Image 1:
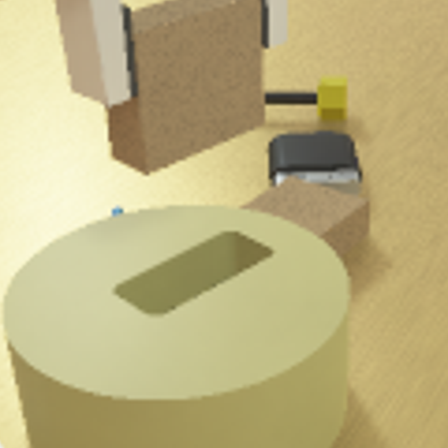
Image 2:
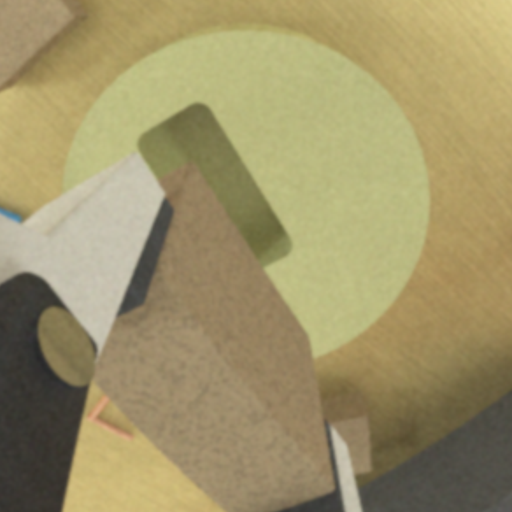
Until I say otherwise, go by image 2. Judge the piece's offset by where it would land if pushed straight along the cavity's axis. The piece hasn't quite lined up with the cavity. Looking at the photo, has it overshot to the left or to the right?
It has overshot to the right.

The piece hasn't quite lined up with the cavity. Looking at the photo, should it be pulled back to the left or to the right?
It should be pulled back to the left.

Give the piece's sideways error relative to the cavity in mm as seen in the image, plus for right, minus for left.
+2.3 mm

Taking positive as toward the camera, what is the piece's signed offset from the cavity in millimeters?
+1.3 mm
